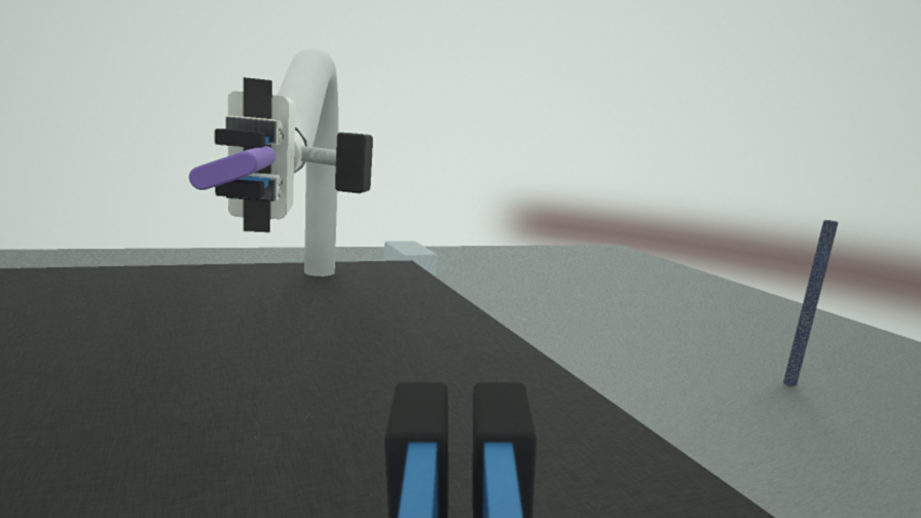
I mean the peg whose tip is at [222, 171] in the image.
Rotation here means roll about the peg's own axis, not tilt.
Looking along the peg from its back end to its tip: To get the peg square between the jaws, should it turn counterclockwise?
yes
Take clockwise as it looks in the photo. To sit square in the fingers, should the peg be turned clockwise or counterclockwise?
clockwise
